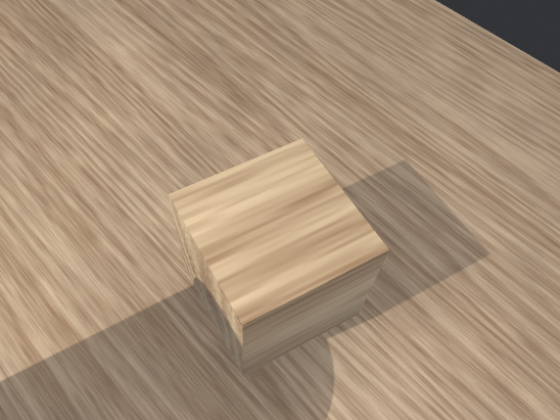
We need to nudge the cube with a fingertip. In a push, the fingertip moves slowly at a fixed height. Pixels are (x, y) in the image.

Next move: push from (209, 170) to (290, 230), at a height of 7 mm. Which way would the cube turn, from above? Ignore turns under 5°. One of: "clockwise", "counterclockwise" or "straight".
clockwise
